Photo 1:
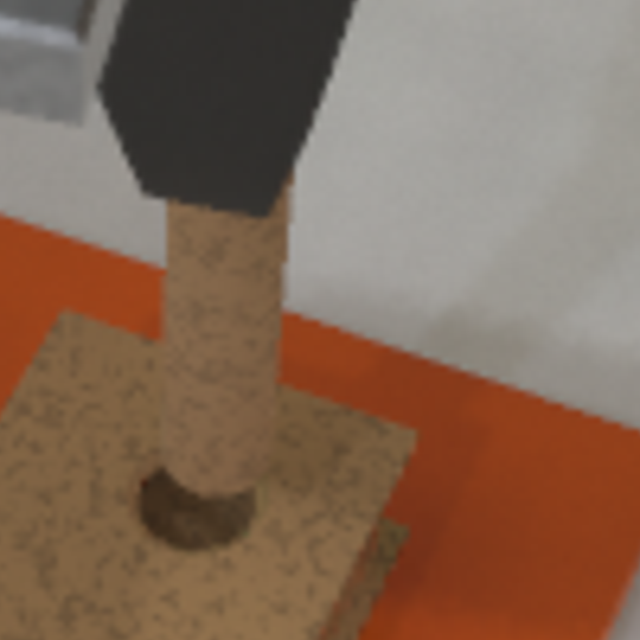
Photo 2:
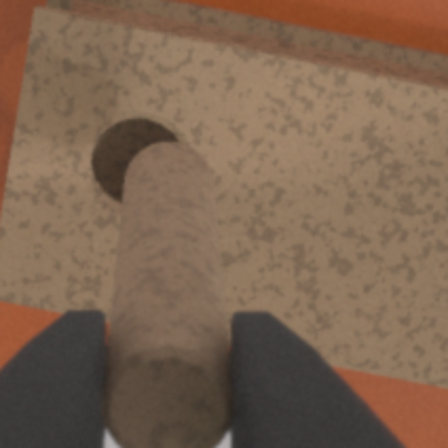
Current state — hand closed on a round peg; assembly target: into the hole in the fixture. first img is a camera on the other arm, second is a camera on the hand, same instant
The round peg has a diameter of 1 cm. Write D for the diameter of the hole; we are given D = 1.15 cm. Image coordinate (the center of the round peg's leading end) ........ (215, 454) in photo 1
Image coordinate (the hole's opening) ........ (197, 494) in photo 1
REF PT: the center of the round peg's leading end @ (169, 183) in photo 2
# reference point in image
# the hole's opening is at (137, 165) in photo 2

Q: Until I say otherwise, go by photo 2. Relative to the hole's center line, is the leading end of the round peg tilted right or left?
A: left
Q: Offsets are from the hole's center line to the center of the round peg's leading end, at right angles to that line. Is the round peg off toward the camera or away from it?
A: toward
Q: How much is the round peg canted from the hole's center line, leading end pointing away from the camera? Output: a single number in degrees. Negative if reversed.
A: +3
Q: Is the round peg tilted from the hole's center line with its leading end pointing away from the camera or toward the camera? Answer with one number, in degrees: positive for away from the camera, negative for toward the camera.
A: +3
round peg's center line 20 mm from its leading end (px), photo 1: (222, 324)
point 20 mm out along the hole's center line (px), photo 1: (195, 366)
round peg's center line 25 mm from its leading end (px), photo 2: (168, 266)
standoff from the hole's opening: 13.3 mm
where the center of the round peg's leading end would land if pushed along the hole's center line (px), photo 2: (173, 144)
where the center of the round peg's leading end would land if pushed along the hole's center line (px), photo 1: (215, 536)
